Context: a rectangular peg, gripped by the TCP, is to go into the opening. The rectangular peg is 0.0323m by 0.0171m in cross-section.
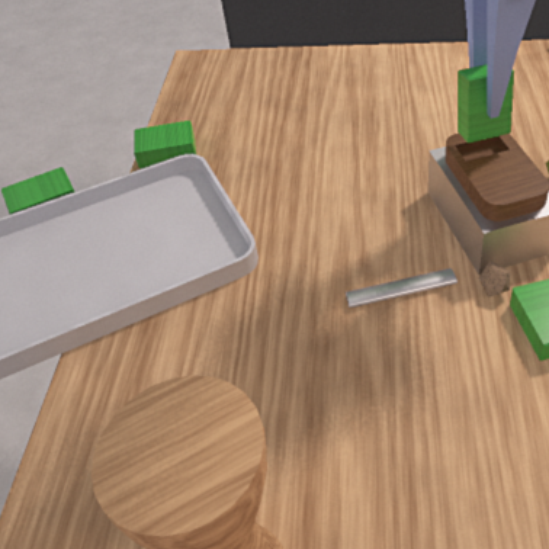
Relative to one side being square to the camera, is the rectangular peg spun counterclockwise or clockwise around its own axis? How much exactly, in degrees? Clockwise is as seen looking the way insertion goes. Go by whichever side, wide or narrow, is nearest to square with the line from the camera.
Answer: counterclockwise, 27.3°
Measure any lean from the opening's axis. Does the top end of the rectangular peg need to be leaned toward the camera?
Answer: Yes
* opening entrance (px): [482, 147]
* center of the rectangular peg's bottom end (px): [483, 133]
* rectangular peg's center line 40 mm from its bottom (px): [485, 79]
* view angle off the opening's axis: 51.5°
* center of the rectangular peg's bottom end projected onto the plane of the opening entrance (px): [482, 147]
